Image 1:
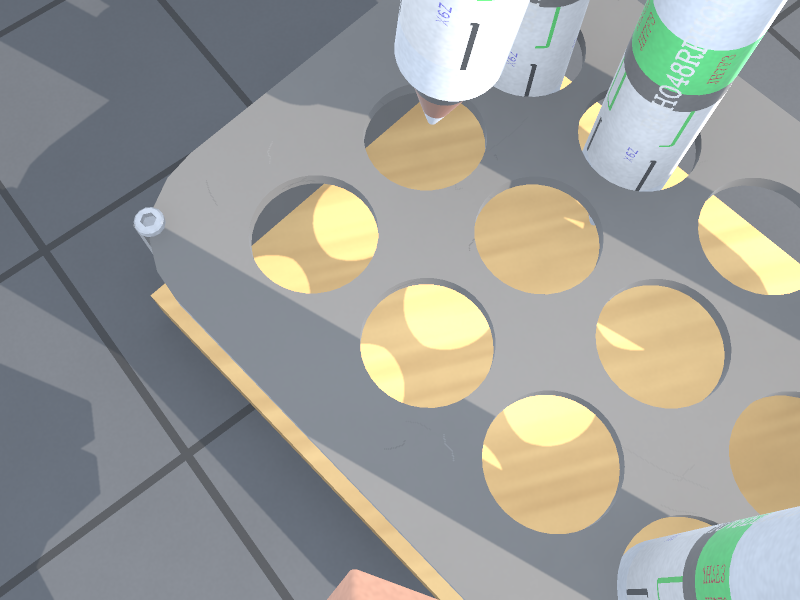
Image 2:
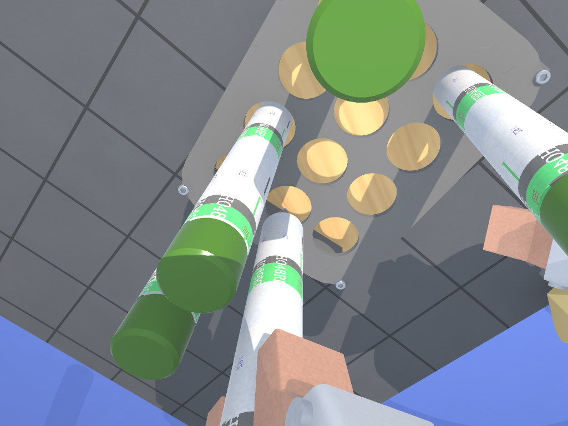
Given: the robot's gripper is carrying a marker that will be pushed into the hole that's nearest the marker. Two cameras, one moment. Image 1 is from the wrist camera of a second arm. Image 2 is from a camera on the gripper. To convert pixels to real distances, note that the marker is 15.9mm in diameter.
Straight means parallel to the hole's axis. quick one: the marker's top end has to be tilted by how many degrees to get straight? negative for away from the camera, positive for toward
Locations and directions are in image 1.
-4°
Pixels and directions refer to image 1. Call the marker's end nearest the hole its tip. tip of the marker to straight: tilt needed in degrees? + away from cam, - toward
-4°
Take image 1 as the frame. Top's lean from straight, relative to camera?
4° toward the camera.
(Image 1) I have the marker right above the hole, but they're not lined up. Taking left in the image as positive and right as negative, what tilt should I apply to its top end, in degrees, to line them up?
5°
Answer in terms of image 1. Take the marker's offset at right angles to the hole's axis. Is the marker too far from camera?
Yes
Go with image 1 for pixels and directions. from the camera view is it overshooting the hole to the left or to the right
to the right
